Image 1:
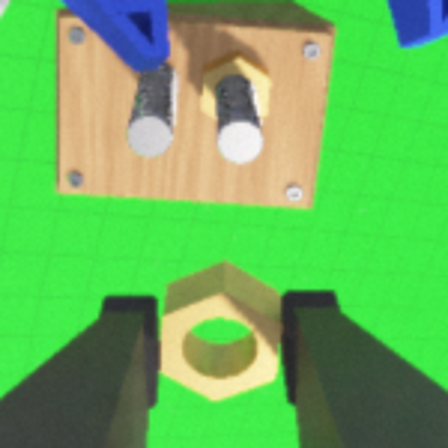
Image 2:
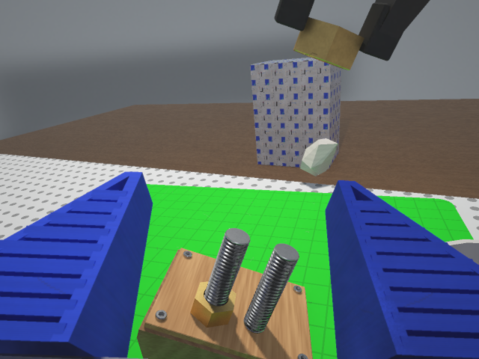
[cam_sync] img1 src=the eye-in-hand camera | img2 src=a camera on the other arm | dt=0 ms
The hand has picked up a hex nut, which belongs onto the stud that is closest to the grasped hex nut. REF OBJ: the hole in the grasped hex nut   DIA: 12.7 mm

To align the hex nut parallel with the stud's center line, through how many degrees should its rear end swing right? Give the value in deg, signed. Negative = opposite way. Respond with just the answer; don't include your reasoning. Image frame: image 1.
+1
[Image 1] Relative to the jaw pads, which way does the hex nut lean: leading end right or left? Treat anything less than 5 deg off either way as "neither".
neither
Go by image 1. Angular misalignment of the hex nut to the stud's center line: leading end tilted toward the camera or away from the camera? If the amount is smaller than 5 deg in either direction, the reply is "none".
none
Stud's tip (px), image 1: (240, 142)
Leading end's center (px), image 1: (220, 313)
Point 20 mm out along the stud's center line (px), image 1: (243, 175)
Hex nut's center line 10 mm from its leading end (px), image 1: (220, 348)
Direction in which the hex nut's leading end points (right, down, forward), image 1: [0.02, -0.52, 0.85]
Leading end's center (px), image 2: (320, 60)
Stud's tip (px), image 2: (238, 235)
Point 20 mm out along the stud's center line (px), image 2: (252, 197)
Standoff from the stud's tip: 77 mm
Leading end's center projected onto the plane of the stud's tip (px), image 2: (251, 238)
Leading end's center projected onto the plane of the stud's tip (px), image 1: (216, 144)
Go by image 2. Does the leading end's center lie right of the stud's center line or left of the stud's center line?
Right
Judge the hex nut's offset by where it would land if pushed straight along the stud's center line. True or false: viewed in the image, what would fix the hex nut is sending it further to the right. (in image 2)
False
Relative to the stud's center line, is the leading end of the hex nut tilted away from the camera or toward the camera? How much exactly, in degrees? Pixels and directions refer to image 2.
Toward, 1 deg
